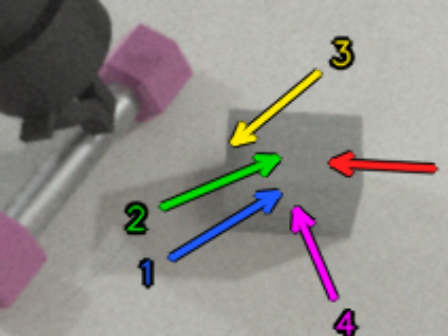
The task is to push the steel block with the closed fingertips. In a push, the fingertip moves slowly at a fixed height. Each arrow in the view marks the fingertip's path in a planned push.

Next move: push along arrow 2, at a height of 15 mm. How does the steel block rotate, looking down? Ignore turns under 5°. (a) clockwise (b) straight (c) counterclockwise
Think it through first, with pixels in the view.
The push goes from (163, 206) to (276, 158).
In the view, it goes mostly right.
The center of mass is at (290, 174). Projected to the push's height, it's at (288, 187).
The push's line passes above the center of mass.
Pushing right, above the center of mass, turns it clockwise.
Answer: a
